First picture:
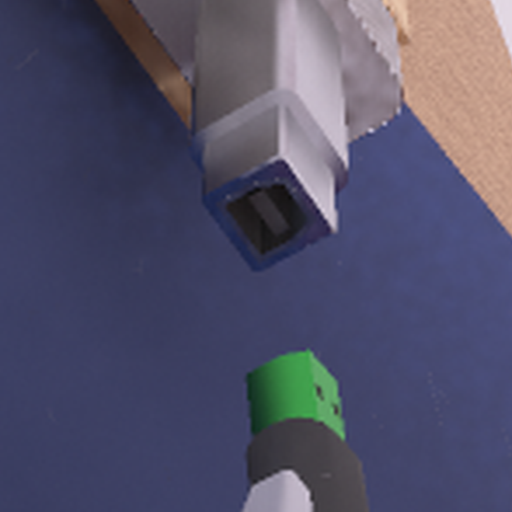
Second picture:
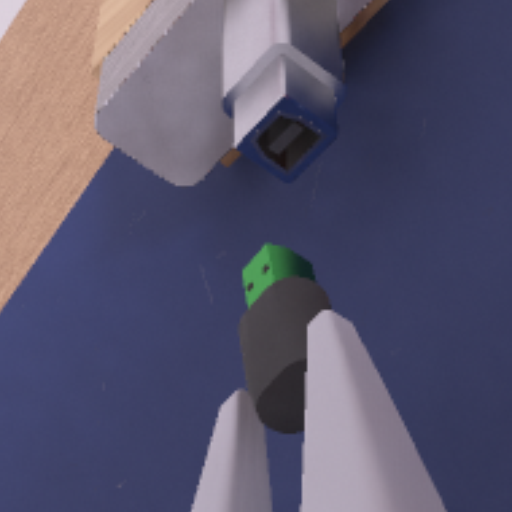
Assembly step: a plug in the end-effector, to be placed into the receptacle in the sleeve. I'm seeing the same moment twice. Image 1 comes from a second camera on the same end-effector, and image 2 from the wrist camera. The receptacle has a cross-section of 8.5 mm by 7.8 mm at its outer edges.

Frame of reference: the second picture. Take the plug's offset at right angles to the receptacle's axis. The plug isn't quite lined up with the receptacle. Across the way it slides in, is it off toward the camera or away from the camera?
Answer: toward
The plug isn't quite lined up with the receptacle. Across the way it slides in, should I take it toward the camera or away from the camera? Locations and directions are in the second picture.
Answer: away
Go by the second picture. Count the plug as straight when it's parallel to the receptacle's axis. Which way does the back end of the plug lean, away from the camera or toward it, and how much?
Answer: Toward the camera, 6 degrees.
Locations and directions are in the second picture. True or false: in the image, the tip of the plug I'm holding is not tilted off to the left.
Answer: False
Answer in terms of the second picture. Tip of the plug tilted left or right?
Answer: Left
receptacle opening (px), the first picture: (269, 216)
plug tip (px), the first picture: (294, 379)
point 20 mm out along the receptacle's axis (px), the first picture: (269, 308)
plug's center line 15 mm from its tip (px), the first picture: (306, 480)
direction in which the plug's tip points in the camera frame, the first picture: [-0.08, -0.76, 0.65]
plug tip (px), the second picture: (274, 269)
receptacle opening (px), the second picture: (285, 141)
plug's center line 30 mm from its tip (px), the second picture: (299, 394)
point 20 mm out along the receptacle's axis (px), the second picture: (289, 213)
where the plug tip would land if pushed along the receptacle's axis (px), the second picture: (269, 131)
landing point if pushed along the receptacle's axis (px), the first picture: (290, 202)
